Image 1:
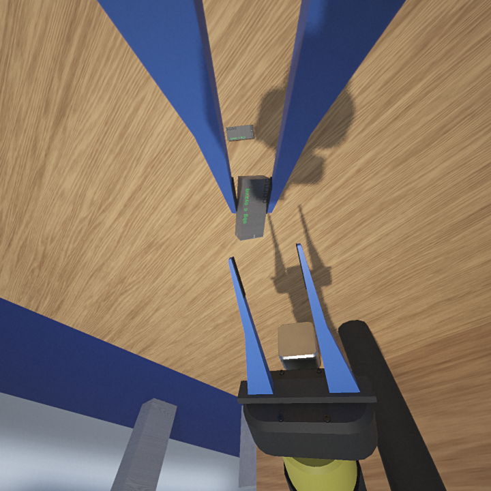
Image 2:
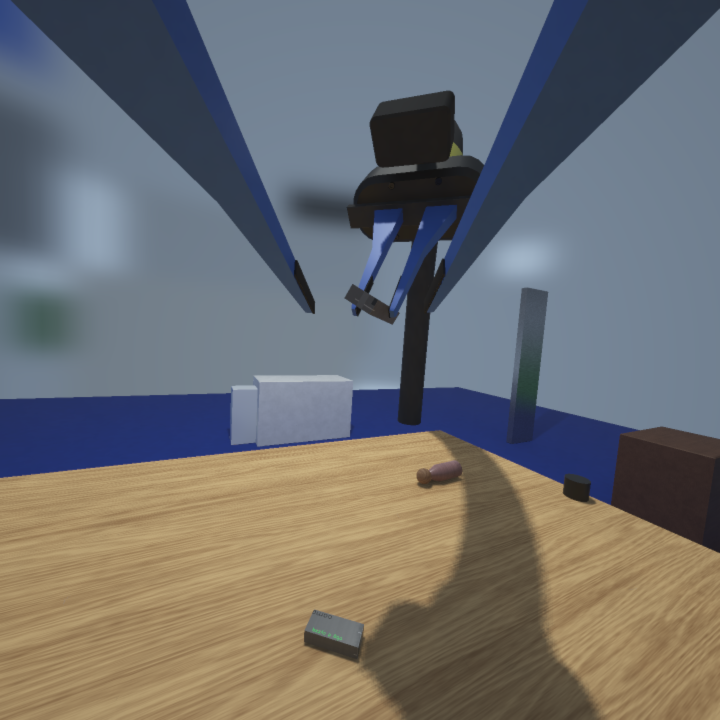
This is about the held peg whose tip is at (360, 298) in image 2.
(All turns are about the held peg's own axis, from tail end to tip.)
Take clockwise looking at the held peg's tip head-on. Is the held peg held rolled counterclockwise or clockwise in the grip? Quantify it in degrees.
clockwise, 28 deg
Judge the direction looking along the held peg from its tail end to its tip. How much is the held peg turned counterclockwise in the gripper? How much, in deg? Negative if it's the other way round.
28
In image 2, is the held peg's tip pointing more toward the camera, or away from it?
toward
